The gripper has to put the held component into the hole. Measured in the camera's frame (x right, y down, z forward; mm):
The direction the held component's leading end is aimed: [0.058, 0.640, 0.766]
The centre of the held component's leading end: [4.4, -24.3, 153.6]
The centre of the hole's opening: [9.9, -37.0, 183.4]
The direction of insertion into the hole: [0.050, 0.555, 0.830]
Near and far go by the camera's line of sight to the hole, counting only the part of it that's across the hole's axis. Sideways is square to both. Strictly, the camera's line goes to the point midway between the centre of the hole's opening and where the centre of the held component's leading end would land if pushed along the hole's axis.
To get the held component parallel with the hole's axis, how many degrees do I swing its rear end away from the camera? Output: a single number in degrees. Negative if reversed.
-6
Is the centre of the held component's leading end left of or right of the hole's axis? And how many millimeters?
Left, 4.4 mm
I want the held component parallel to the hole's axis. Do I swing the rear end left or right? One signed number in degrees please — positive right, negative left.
1
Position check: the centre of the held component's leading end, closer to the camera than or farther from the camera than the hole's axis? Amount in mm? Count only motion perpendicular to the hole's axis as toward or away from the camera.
Closer, 27.2 mm
